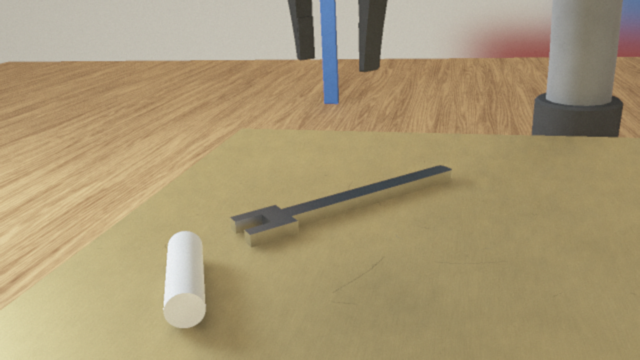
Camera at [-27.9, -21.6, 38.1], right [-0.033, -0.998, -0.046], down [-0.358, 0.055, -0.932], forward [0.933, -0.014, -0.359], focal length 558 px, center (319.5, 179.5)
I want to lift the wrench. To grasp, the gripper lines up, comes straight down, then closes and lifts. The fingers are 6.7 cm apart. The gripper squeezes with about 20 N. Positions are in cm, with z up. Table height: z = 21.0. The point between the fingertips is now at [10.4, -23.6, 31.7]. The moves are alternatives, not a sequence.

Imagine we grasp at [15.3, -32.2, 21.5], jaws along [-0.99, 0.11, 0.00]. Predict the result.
It swings in the fingers, since they grip too far from its center of mass.

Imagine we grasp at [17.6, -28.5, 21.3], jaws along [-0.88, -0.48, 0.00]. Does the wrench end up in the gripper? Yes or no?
No

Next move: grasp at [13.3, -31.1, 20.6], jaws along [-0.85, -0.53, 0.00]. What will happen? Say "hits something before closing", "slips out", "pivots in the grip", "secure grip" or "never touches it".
hits something before closing

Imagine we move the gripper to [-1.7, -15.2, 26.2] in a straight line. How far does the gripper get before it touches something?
All the way
